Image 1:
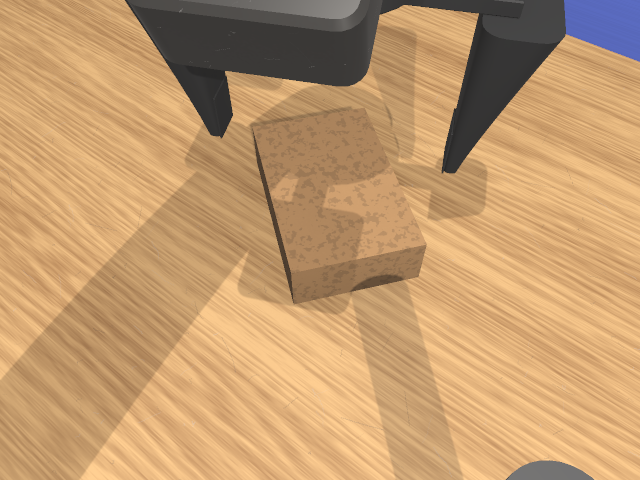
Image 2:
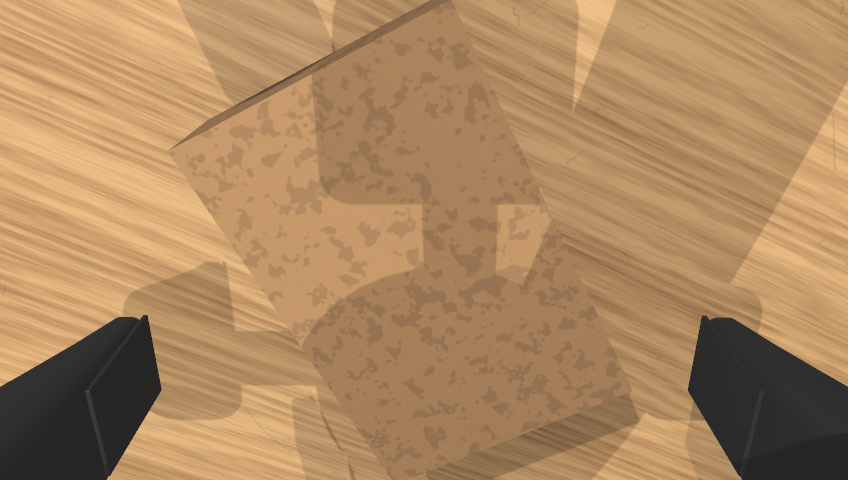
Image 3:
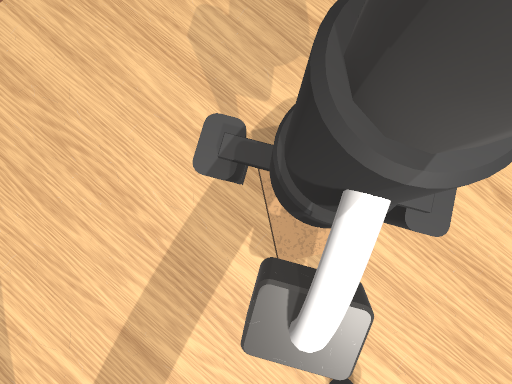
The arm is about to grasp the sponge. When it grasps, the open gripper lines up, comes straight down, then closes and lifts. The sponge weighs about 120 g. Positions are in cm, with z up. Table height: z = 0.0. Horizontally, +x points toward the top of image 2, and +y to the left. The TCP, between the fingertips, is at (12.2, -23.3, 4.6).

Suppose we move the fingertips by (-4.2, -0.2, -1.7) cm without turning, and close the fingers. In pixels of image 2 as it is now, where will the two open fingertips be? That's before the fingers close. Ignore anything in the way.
(220, 462) and (648, 463)

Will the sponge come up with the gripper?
No.

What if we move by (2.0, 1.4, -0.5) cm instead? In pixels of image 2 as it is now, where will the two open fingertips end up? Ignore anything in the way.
(72, 244) and (626, 244)

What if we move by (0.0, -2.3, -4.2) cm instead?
(313, 258) and (726, 259)
